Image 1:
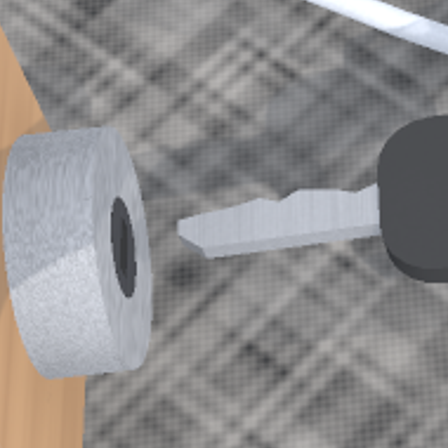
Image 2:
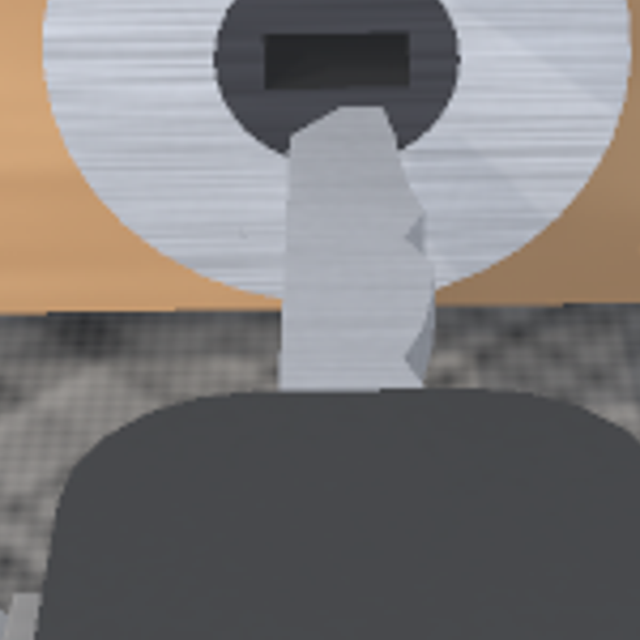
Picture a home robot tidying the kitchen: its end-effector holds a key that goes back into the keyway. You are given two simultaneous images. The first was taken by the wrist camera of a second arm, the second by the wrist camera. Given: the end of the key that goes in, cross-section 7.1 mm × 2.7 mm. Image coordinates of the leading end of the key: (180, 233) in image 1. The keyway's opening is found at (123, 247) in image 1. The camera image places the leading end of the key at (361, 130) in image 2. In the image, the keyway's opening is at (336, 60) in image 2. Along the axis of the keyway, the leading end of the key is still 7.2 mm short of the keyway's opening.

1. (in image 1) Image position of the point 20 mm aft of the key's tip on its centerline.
(336, 211)
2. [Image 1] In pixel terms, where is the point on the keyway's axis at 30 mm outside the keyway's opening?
(360, 221)
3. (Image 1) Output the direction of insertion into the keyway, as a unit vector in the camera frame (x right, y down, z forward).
[-0.99, 0.11, -0.08]
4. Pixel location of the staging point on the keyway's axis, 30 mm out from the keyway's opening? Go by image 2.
(334, 405)
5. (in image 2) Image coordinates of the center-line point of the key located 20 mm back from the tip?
(364, 350)
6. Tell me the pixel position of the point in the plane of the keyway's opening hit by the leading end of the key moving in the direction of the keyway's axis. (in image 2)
(360, 61)
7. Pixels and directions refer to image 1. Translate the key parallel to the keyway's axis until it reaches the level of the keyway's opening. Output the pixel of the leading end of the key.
(124, 239)
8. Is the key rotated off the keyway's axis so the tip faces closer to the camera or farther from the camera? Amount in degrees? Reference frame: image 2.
2 degrees farther
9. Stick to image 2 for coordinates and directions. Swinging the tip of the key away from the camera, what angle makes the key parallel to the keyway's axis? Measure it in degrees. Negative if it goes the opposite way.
-2
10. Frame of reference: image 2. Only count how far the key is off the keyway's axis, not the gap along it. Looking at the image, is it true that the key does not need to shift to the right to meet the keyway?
Yes
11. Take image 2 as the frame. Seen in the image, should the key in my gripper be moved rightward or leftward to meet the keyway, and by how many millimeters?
Leftward, 1 mm
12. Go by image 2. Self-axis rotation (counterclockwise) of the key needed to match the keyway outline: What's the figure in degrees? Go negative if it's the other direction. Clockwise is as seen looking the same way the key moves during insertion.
0
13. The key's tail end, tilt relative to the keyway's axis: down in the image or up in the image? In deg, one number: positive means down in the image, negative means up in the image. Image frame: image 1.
-1
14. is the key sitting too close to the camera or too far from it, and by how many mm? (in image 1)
too far from the camera, 1 mm
